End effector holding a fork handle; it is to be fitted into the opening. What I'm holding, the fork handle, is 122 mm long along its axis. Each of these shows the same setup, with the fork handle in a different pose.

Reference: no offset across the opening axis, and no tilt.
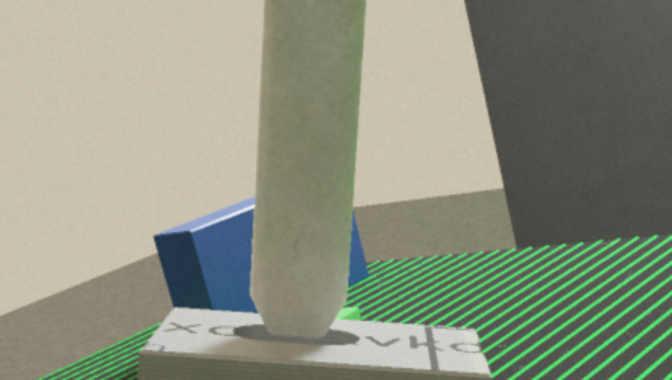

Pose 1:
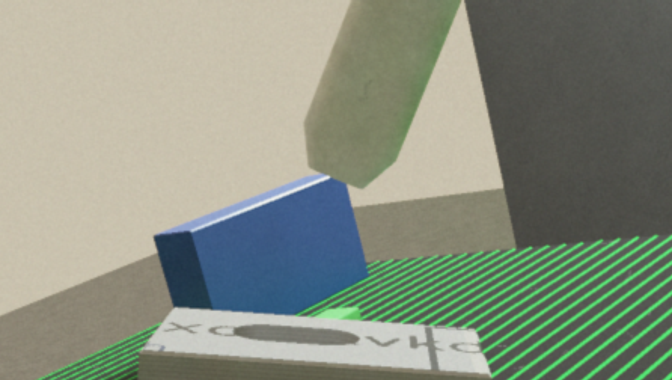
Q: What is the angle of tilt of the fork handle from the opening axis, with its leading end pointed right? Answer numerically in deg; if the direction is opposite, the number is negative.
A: -18

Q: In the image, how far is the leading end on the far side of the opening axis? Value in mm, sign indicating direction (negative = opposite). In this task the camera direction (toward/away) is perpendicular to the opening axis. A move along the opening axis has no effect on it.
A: -1
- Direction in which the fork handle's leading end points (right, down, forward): [-0.38, 0.90, 0.22]

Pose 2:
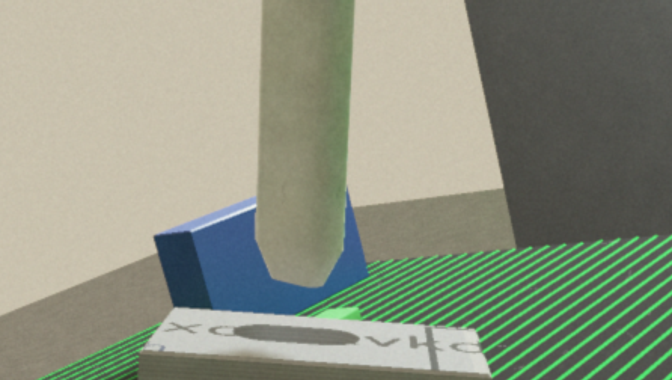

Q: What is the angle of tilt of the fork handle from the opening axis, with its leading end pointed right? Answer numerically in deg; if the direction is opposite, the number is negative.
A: +1

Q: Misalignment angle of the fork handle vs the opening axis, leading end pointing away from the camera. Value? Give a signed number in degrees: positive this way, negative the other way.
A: +4

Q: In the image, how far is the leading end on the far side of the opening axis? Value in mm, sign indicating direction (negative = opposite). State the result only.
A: -3
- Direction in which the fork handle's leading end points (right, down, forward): [-0.06, 0.95, 0.31]

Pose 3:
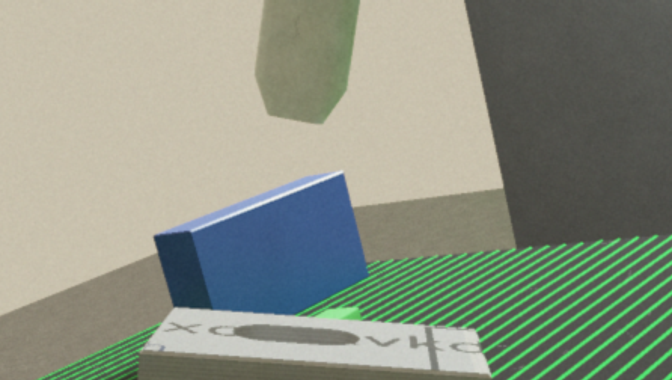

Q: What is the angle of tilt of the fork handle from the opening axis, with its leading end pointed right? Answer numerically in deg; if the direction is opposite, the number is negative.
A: -5

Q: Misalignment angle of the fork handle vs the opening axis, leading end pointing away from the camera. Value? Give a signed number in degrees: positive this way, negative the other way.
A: 0

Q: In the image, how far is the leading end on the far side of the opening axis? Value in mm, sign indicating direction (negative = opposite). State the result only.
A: +5
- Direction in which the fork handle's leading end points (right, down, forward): [-0.16, 0.96, 0.25]

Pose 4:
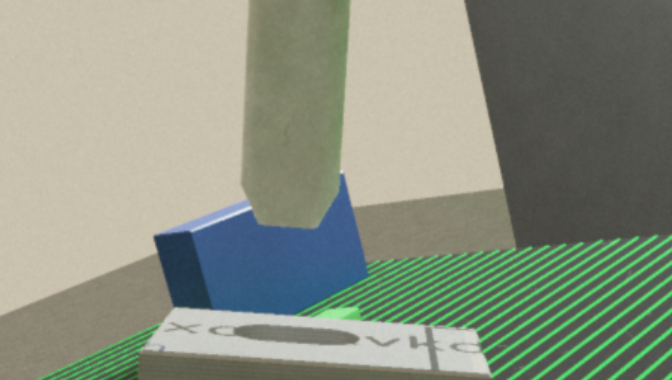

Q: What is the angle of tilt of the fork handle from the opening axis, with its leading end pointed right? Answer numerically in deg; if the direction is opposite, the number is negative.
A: 0

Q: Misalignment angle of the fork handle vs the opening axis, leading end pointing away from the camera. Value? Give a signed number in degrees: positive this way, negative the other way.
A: 0
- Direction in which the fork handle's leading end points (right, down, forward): [-0.07, 0.97, 0.24]

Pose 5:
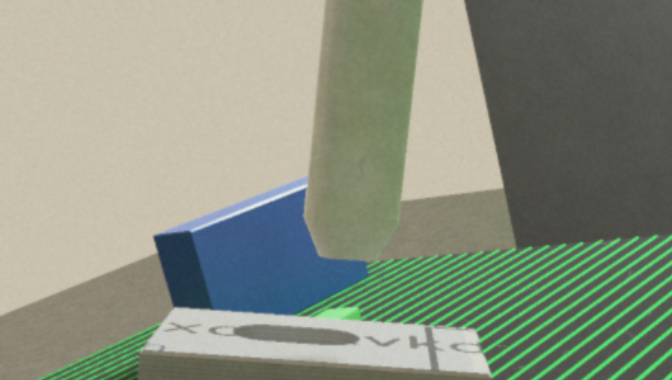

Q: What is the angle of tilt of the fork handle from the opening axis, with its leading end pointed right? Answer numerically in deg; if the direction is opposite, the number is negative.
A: -2

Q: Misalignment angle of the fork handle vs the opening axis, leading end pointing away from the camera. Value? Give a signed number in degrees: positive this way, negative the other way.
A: -3

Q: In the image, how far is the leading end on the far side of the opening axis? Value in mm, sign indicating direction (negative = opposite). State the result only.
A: -2
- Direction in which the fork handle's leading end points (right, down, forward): [-0.11, 0.98, 0.19]

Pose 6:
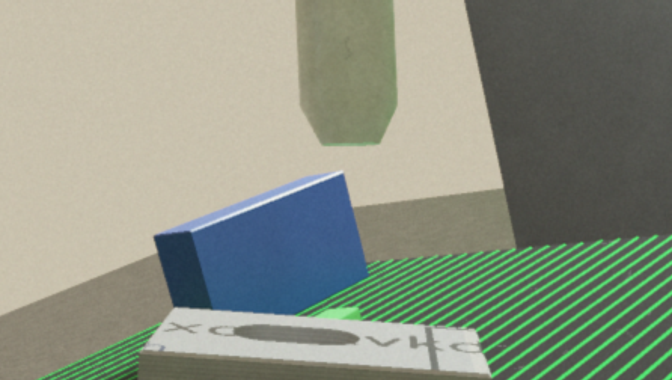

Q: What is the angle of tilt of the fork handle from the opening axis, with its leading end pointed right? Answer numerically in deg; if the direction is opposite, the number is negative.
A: +6

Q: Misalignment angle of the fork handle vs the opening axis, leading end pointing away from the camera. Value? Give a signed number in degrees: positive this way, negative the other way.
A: -11

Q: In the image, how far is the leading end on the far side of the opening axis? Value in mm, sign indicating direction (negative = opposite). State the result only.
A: -1
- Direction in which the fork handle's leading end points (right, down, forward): [0.04, 1.00, 0.06]

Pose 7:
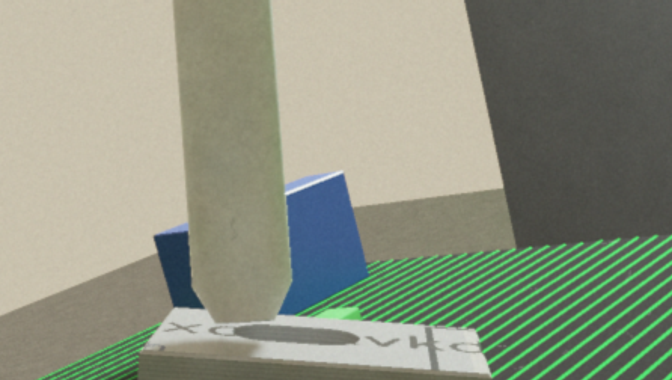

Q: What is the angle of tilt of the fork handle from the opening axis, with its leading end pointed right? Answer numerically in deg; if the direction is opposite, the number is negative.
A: +7

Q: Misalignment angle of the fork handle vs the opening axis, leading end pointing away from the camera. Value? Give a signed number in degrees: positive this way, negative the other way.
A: -16

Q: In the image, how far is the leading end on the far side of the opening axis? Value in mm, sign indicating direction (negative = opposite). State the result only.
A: -4
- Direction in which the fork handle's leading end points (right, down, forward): [0.07, 1.00, -0.01]
